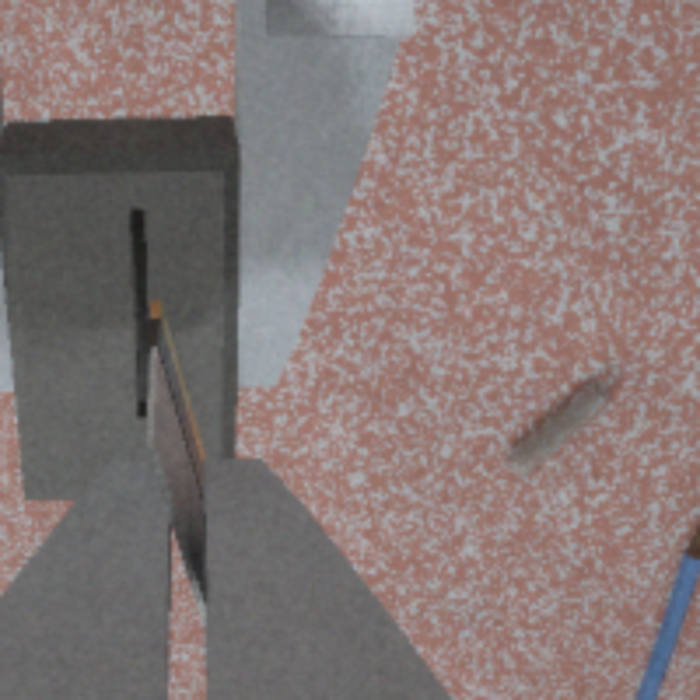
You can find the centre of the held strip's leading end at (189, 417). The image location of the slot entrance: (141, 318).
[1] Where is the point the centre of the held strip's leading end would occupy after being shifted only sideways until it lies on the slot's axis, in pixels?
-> (139, 417)

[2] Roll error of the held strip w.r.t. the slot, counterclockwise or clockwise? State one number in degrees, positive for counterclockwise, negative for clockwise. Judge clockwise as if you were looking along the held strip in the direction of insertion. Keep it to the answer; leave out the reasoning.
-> 13

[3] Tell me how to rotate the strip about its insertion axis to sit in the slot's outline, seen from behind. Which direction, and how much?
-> Clockwise, 13 degrees

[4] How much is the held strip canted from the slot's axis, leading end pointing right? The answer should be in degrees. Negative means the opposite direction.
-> 1

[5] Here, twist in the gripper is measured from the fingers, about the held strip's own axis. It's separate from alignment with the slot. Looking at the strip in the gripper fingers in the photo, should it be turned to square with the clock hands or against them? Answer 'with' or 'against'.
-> with

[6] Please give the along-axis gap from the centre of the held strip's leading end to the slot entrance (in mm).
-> 23.5

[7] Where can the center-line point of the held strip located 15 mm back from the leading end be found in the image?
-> (190, 500)

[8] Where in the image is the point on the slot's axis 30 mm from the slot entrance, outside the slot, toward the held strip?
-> (138, 450)

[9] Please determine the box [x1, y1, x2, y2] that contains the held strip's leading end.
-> [151, 300, 223, 519]
